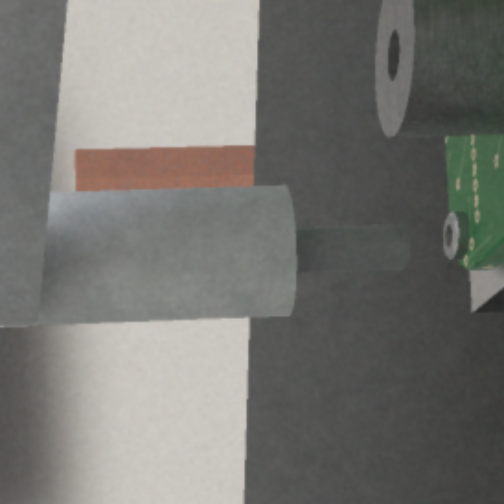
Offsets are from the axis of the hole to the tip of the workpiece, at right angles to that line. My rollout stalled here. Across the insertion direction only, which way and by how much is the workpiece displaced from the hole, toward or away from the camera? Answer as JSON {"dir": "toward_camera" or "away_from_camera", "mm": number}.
{"dir": "toward_camera", "mm": 12}
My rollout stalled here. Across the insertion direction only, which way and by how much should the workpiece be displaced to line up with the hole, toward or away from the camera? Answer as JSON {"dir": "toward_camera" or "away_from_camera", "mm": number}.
{"dir": "away_from_camera", "mm": 12}
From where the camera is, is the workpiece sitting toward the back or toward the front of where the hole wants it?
front
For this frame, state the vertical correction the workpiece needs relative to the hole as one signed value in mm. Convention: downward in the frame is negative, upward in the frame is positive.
+21 mm
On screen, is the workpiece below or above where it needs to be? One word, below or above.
below
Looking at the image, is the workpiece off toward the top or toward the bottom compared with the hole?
It's off toward the bottom of the image.
